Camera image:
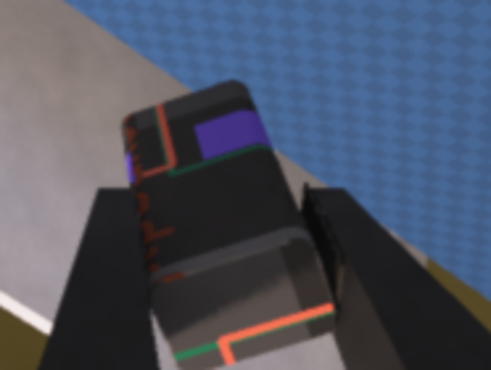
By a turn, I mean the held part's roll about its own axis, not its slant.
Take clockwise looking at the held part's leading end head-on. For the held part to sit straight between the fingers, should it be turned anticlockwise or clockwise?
Anticlockwise
